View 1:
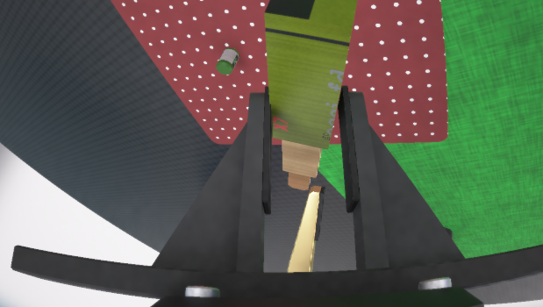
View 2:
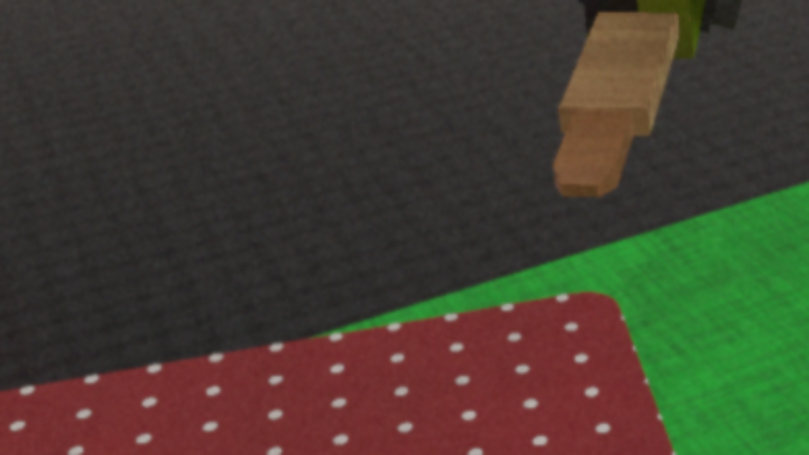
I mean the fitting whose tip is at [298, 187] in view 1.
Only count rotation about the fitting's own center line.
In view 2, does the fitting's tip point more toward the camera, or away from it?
toward

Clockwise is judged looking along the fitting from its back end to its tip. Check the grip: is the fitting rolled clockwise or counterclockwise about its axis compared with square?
clockwise
